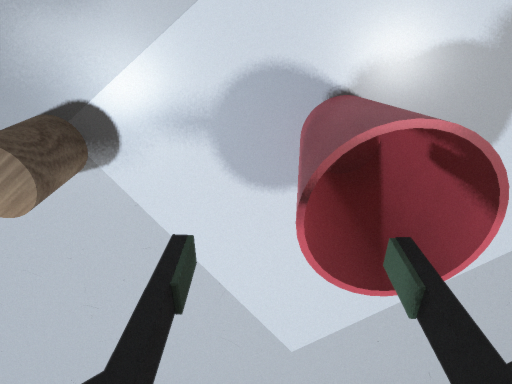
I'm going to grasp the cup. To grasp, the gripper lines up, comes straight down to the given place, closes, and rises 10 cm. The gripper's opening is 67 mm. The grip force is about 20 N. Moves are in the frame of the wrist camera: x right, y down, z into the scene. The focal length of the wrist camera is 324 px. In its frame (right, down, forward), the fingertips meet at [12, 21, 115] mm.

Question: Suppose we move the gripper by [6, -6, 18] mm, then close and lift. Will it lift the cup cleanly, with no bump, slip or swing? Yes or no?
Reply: No
